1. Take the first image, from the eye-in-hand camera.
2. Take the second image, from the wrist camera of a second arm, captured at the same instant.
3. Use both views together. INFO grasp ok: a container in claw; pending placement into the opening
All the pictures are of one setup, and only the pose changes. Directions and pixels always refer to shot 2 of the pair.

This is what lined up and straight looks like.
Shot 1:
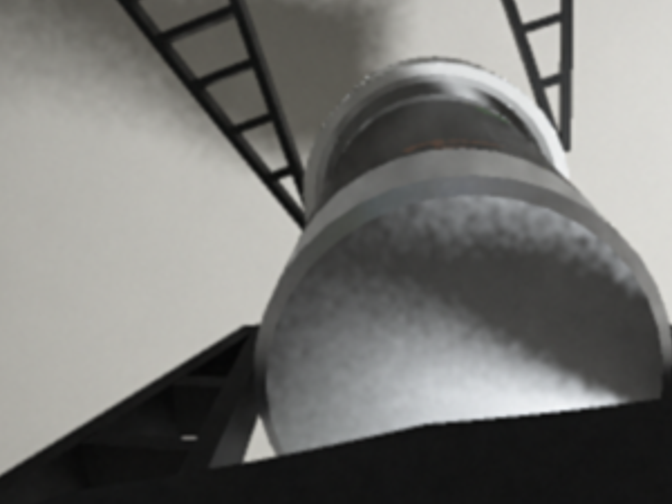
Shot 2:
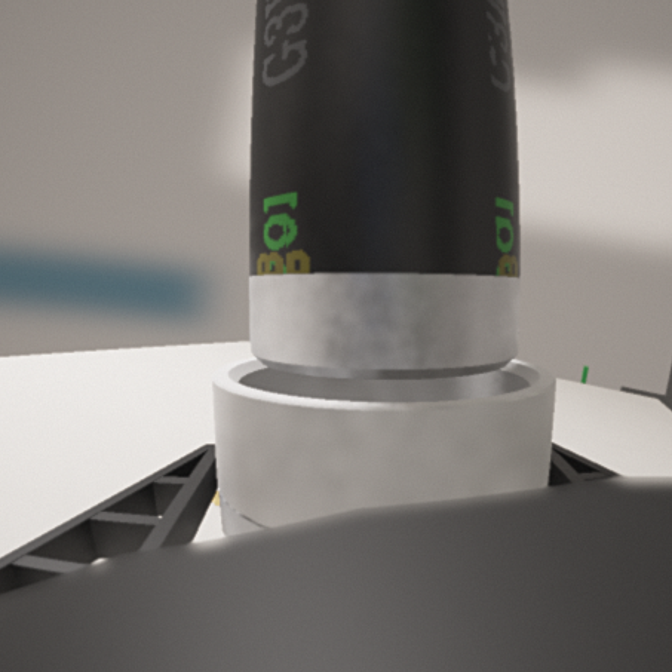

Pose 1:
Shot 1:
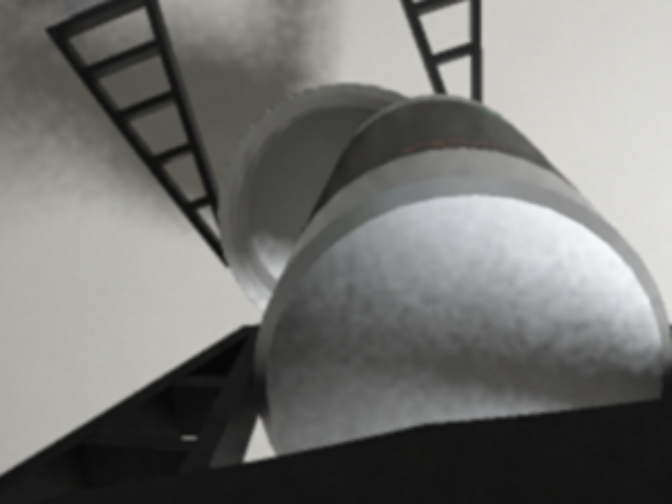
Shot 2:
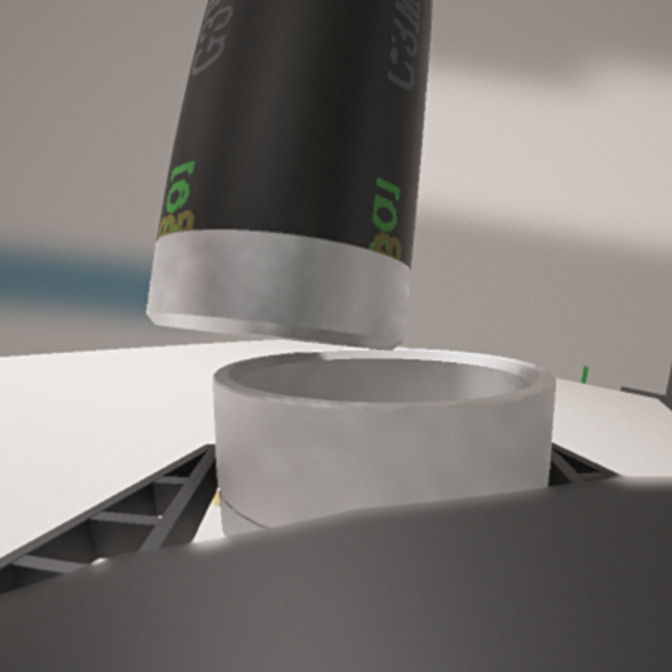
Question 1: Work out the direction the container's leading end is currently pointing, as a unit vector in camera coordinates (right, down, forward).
[-0.11, 0.99, 0.01]

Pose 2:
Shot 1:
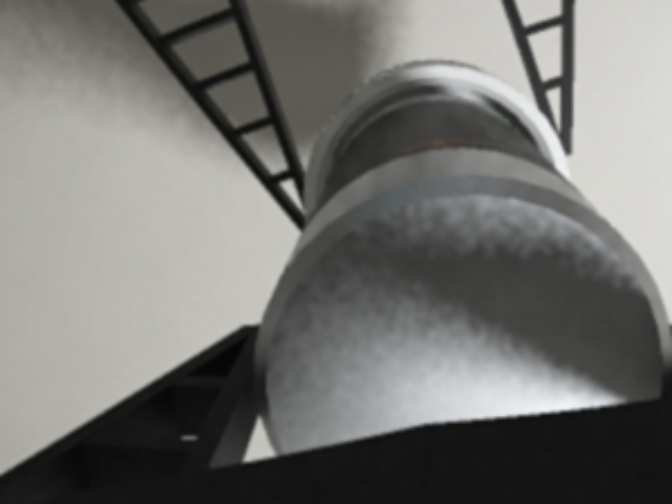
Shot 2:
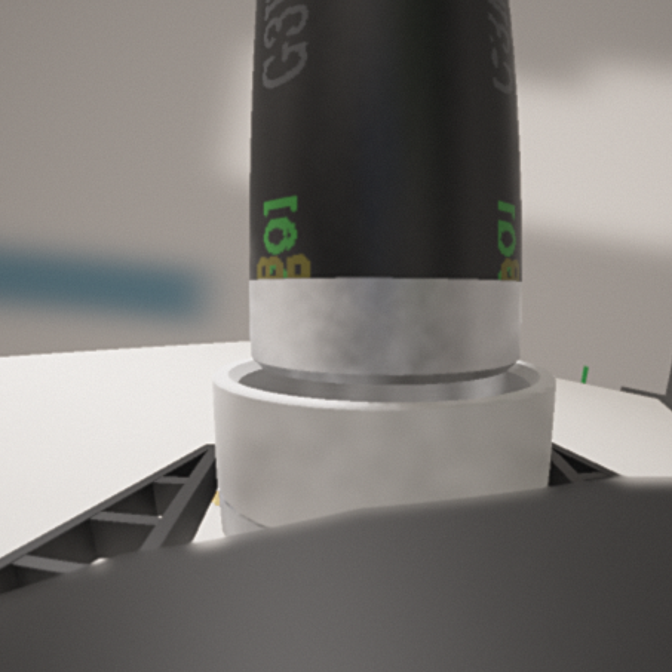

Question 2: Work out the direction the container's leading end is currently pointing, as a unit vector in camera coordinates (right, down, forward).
[0.00, 0.99, 0.13]

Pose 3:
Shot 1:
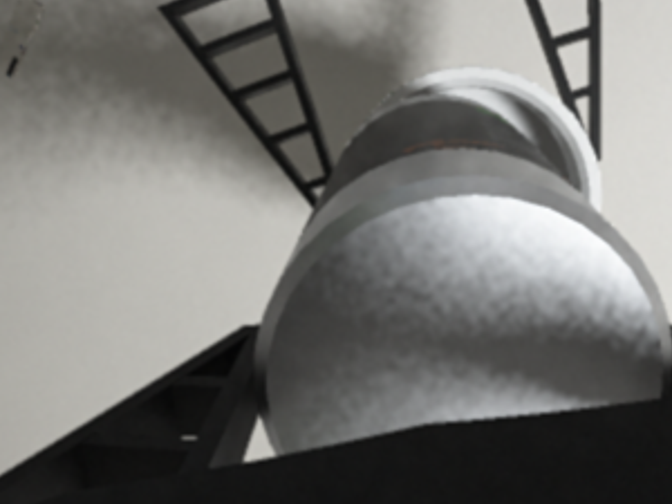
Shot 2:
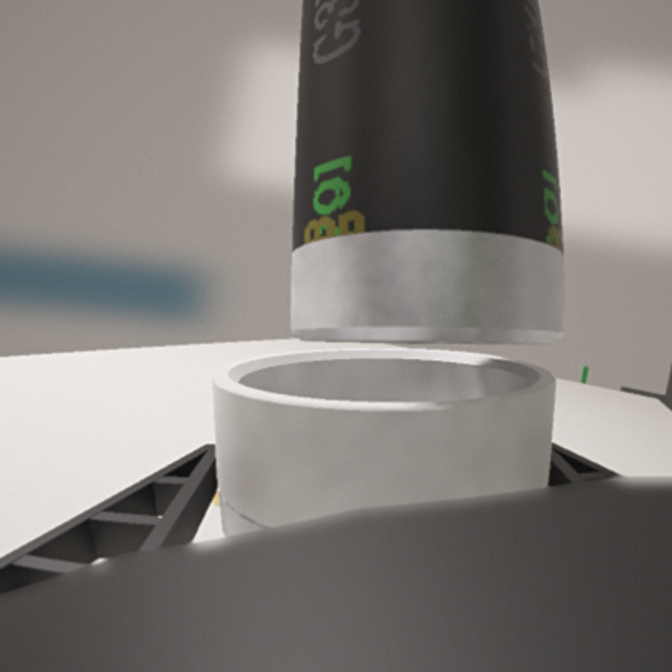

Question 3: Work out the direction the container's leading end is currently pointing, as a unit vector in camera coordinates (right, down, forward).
[-0.01, 1.00, 0.01]
